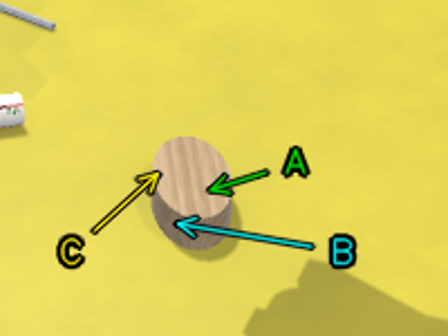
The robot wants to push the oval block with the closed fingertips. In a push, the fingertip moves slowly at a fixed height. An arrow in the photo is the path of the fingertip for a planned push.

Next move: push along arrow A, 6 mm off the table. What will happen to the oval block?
It slides along with almost no turn.

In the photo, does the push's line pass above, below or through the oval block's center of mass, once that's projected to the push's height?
Through it

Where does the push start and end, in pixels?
From (266, 172) to (210, 189)
